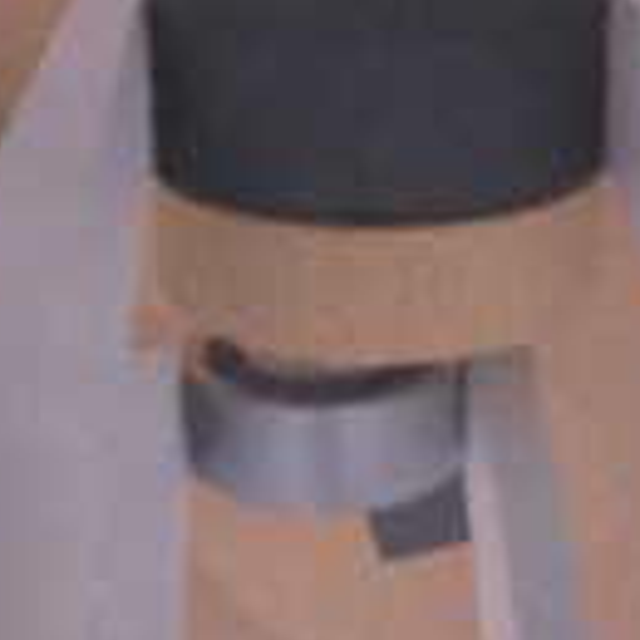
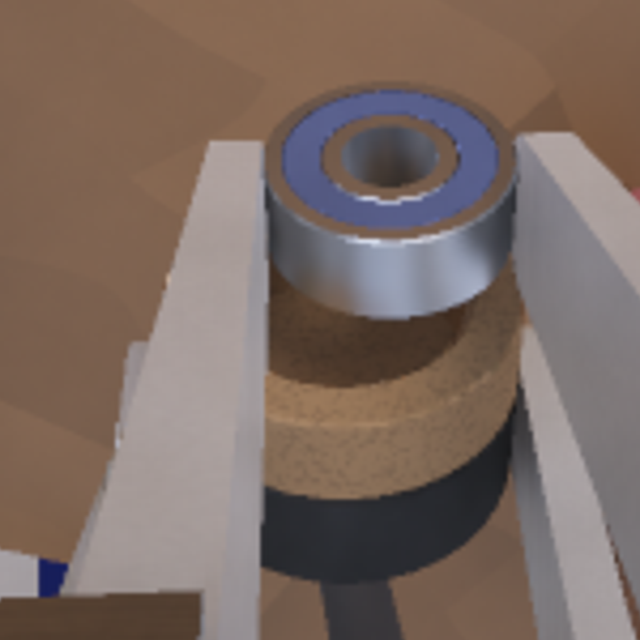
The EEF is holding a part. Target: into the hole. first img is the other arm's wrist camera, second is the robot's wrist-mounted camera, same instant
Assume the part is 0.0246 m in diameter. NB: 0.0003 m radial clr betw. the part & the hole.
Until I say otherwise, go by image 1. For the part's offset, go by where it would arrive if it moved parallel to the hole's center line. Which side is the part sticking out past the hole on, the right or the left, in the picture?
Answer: left

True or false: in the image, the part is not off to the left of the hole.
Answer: False

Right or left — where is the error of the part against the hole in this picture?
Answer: Left
